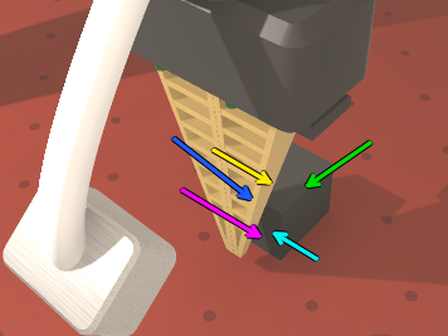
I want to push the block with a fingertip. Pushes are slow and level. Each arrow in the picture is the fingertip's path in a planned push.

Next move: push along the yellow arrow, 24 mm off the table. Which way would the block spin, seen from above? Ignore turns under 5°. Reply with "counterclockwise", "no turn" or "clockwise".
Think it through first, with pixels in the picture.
The push goes from [213, 150] to [269, 182].
In the picture, it goes mostly right.
The center of mass is at [283, 198]. Projected to the push's height, it's at [283, 190].
The push's line passes through the center of mass.
Pushing right, through the center of mass, slides it with almost no turn.
Answer: no turn
